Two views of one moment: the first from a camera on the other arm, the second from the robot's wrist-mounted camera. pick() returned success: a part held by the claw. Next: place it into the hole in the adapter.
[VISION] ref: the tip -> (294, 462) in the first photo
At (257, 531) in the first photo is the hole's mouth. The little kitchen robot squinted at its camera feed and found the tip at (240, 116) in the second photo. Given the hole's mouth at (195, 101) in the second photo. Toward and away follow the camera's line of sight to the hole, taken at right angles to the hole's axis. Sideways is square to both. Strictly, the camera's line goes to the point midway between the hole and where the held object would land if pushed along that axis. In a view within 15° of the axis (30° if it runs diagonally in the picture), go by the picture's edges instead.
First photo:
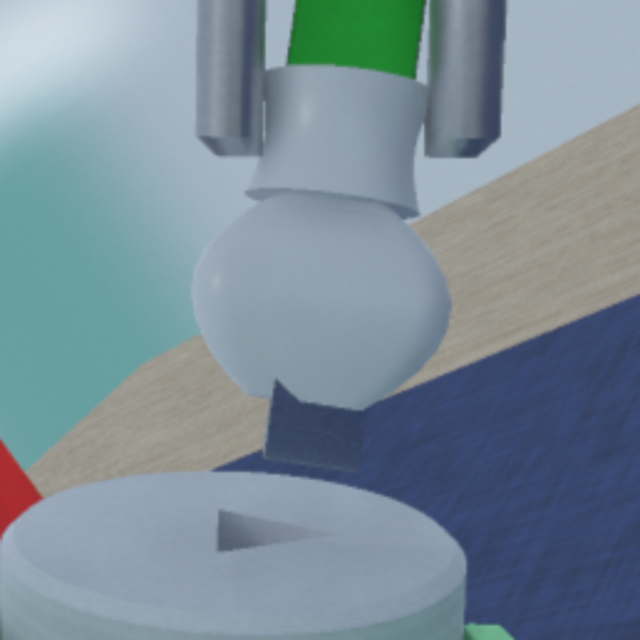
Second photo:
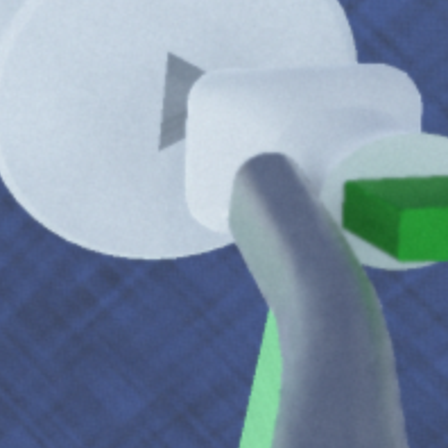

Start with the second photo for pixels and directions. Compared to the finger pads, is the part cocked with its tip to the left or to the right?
left
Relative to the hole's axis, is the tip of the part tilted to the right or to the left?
left
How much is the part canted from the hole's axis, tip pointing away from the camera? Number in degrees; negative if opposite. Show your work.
Tip at (240, 116)
30 mm back along its center line: (364, 180)
If it were straight, that would be at (321, 251)
The difference has a component of 37.1 px nearer to the camera
At about 8.45 px/mm, that's 37.1 / 8.45 = 4.4 mm
Its tail end leans asin(4.4 / 30) = 8° that way, so its tip points further from the camera
Answer: 8
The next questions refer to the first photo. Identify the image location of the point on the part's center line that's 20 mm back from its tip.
(322, 263)
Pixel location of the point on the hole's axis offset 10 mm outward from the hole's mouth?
(259, 433)
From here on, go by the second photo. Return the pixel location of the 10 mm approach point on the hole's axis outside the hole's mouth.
(216, 139)
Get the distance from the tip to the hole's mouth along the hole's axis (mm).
6.8 mm
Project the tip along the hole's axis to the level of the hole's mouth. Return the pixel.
(225, 91)
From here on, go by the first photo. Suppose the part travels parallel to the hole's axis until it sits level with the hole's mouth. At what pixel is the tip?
(292, 528)
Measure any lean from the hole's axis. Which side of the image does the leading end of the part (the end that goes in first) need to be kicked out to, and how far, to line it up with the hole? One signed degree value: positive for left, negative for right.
-7°
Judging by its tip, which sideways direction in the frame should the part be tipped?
Right
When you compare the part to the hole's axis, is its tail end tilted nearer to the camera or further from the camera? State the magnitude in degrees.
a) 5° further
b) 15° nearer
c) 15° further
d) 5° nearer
c
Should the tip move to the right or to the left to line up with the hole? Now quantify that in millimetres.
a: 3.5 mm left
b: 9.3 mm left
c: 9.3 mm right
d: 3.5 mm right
a
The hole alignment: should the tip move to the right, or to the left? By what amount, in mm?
left, 3.5 mm
